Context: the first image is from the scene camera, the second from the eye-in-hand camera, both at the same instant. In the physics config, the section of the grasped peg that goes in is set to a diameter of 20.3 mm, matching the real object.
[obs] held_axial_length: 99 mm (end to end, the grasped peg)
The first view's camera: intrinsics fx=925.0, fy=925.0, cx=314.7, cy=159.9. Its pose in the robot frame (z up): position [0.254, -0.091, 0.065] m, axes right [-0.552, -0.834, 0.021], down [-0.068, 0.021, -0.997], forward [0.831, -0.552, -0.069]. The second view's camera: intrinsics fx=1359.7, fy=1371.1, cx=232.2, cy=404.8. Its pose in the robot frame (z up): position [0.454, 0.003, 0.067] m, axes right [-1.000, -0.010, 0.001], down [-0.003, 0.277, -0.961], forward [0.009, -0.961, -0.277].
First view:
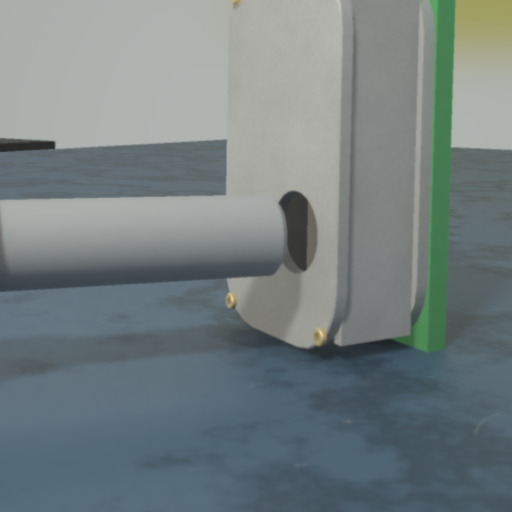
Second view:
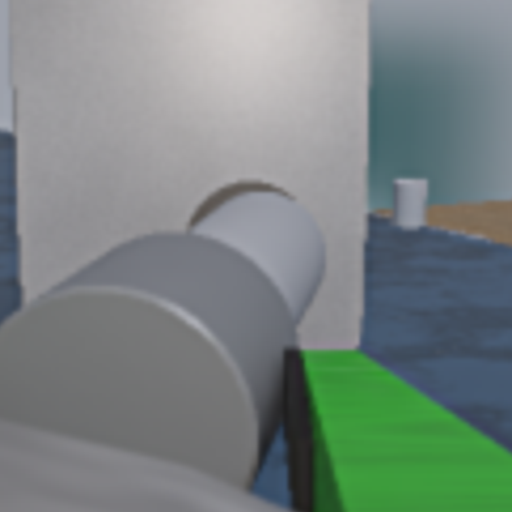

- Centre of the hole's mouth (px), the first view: (294, 232)
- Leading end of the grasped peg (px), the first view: (273, 234)
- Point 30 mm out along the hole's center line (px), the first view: (188, 240)
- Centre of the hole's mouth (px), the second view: (249, 247)
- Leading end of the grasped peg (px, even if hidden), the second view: (263, 254)
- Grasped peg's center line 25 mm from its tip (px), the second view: (238, 284)
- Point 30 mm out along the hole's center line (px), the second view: (250, 282)
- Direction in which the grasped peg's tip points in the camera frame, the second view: [0.16, -0.27, 0.95]
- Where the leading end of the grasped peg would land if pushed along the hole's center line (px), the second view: (262, 246)
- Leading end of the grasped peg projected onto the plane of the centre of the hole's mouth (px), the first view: (299, 232)

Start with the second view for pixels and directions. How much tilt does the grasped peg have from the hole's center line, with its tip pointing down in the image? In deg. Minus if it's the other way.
0

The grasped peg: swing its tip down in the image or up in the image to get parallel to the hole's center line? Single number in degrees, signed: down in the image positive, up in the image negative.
0

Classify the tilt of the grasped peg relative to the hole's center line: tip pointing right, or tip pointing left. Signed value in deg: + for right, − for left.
9

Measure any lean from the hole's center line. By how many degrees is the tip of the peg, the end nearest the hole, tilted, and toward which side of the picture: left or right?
9° to the right

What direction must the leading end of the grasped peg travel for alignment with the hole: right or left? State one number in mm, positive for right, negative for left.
-2.1

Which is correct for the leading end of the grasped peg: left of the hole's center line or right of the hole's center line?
Right
